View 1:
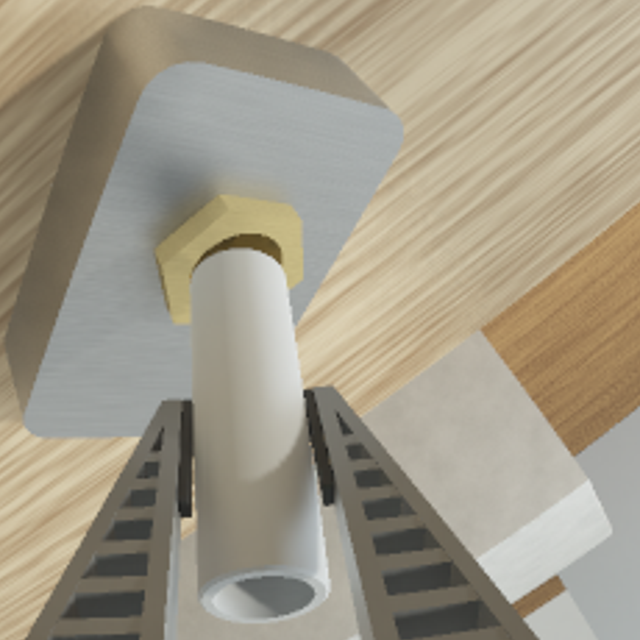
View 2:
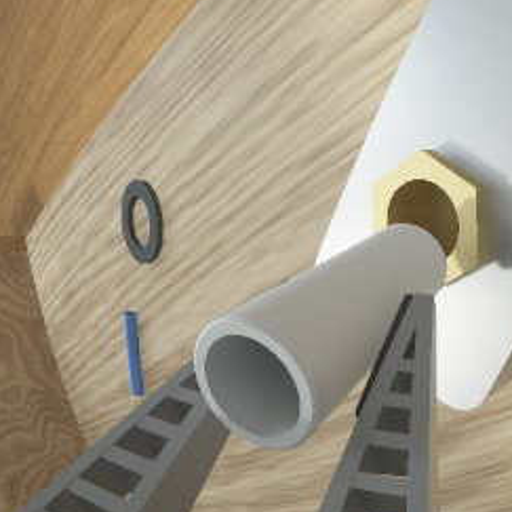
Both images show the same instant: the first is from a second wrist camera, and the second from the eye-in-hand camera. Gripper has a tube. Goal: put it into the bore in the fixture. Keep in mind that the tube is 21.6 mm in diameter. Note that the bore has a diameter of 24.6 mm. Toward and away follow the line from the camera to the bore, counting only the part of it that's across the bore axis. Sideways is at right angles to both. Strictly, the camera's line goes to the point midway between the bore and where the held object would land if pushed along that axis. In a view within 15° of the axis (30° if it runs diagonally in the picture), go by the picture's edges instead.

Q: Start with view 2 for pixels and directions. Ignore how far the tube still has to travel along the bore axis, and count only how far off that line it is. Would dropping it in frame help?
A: No
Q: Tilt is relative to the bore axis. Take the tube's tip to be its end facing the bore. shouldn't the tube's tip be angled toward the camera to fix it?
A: yes
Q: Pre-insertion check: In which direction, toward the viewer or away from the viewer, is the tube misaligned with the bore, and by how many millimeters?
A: Toward the viewer, 1.3 mm
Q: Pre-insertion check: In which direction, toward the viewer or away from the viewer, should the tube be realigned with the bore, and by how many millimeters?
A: Away from the viewer, 1.3 mm
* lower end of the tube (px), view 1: (238, 286)
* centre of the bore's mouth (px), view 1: (236, 273)
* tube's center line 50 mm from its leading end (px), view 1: (254, 472)
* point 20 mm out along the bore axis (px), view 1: (268, 330)
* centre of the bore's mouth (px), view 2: (421, 223)
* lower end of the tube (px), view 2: (406, 264)
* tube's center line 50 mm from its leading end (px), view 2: (322, 331)
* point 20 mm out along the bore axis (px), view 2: (375, 230)
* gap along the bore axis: 12.5 mm
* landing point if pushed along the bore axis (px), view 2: (433, 257)
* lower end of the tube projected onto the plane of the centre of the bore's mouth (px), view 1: (218, 250)
